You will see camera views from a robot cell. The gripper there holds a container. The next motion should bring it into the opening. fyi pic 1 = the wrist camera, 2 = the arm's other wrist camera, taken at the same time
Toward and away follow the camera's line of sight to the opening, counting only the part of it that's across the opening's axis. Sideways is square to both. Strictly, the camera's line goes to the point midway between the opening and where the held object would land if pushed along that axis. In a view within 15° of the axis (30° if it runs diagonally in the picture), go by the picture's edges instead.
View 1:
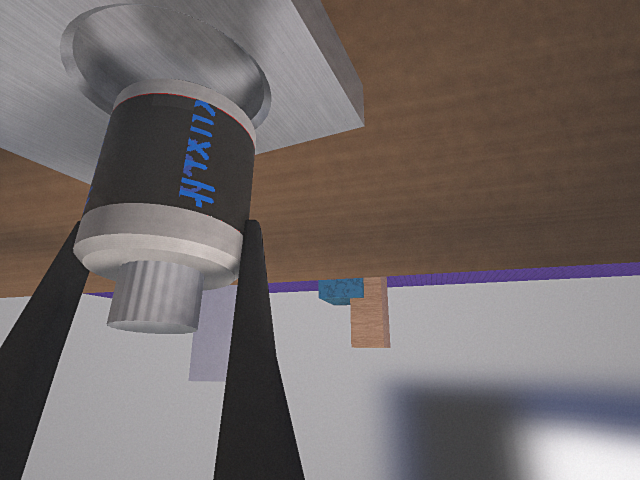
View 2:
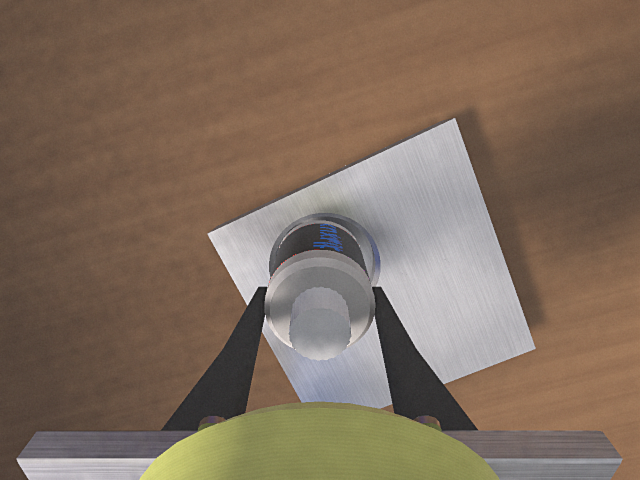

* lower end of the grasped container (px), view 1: (189, 125)
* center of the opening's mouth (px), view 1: (175, 90)
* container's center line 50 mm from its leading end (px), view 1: (156, 312)
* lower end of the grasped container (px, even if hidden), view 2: (319, 259)
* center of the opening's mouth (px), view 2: (324, 267)
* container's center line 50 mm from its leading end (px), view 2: (320, 328)
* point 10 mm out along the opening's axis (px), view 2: (325, 275)
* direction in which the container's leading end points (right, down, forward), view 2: [0.00, -0.35, 0.94]
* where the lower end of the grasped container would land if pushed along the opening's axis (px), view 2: (319, 254)
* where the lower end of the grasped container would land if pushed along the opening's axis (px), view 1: (192, 105)
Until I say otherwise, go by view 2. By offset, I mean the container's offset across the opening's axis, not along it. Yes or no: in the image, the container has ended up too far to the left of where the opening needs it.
Yes
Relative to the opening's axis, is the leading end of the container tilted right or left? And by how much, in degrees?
0°
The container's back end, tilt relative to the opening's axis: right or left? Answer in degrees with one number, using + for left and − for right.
0
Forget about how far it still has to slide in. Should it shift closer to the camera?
No
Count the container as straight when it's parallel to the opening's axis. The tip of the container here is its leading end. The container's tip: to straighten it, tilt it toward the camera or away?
Away, by 5°.
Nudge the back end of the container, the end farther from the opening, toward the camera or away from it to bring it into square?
Toward the camera
